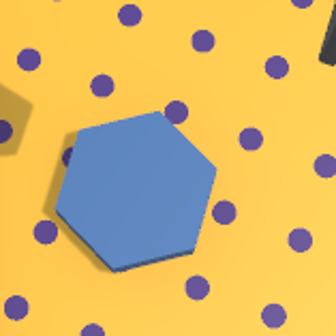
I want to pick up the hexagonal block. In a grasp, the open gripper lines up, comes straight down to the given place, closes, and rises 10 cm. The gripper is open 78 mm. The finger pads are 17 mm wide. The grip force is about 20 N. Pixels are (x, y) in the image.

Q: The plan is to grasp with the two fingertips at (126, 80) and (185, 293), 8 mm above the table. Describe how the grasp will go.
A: It's held firmly, and lifts cleanly.
